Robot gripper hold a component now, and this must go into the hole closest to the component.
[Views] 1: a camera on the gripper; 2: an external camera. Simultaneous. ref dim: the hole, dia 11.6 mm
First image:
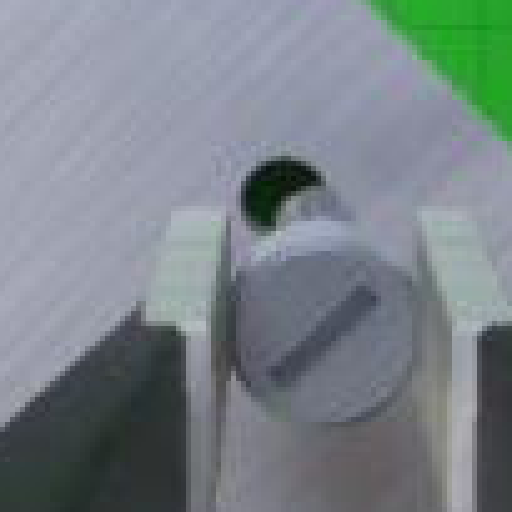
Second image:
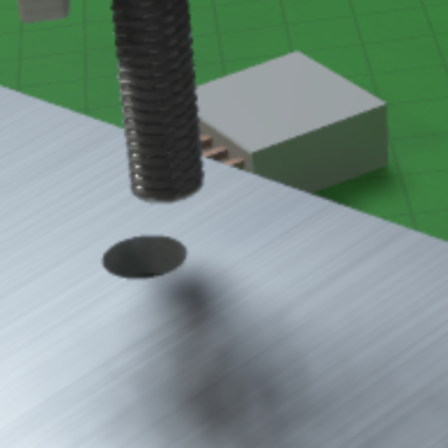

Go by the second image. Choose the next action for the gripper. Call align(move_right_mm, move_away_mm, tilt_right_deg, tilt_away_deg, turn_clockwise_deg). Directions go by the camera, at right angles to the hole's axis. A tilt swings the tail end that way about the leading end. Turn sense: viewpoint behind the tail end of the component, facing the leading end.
align(-4.0, 0.8, 0, 0, 0)
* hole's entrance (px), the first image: [284, 200]
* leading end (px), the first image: [316, 226]
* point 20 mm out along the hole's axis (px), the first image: [283, 241]
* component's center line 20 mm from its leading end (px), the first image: [319, 272]
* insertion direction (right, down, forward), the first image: [0.00, -0.14, 0.99]
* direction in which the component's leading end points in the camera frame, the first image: [0.00, -0.14, 0.99]
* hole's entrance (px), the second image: [144, 256]
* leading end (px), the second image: [167, 186]
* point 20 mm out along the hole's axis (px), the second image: [130, 125]
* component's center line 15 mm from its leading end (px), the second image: [157, 83]
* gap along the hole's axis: 10.7 mm
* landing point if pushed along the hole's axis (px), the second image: [174, 256]
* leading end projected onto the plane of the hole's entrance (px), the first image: [315, 205]
